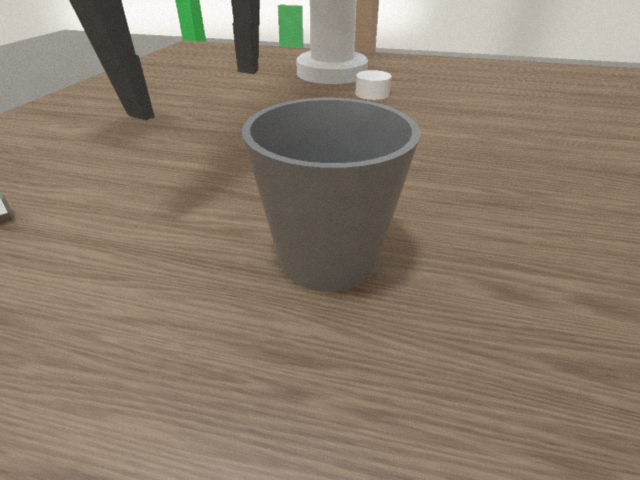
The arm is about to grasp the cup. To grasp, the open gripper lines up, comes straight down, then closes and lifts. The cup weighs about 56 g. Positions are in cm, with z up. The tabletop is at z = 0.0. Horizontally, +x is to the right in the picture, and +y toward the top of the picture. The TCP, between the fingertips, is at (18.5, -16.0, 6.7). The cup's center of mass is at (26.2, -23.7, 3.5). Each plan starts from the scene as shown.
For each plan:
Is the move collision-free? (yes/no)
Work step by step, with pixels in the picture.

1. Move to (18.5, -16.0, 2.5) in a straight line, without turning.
Path of the gripper's tip: (202, 91) to (213, 154)
Height above the table: 6.7 cm to 2.5 cm
Nothing is in the way.
Answer: yes

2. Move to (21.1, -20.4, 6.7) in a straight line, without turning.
Path of the gripper's tip: (202, 91) to (231, 118)
Height above the table: 6.7 cm to 6.7 cm
Nothing is in the way.
Answer: yes

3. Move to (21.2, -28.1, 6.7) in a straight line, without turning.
Path of the gripper's tip: (202, 91) to (197, 195)
Height above the table: 6.7 cm to 6.7 cm
After 9.2 cm, a finger hits the cup at (267, 107).
Answer: no

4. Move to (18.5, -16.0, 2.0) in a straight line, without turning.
Path of the gripper's tip: (202, 91) to (214, 161)
Height above the table: 6.7 cm to 2.0 cm
Nothing is in the way.
Answer: yes
